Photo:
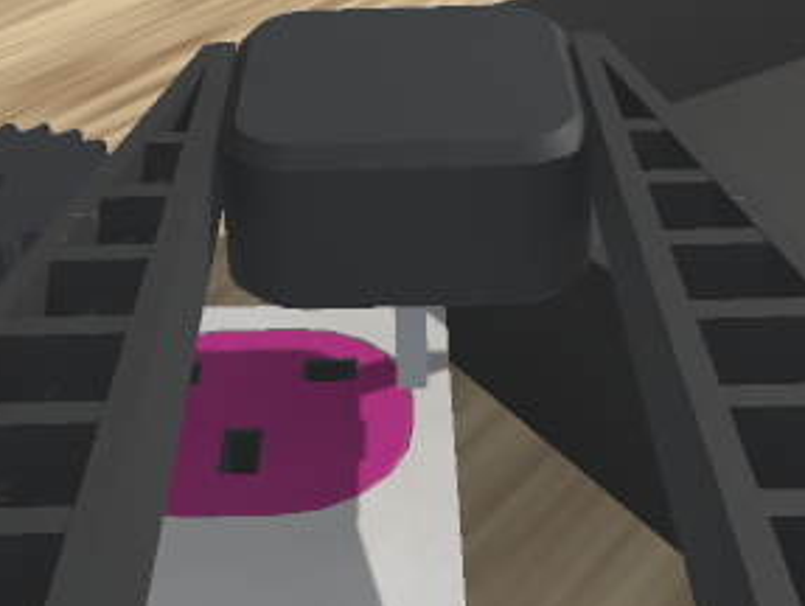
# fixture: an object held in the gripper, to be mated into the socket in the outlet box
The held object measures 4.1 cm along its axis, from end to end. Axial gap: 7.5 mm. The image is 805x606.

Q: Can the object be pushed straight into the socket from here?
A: No. Move the object 22.9 mm to the left and 4.1 mm toward the viewer. Then slide it straight in.
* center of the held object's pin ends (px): (411,338)
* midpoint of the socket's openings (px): (246,414)
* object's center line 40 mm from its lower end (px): (403,72)
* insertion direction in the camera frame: [0.03, 0.94, 0.35]
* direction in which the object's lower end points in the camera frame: [0.03, 0.93, 0.36]
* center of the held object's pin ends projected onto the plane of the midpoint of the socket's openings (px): (412,384)
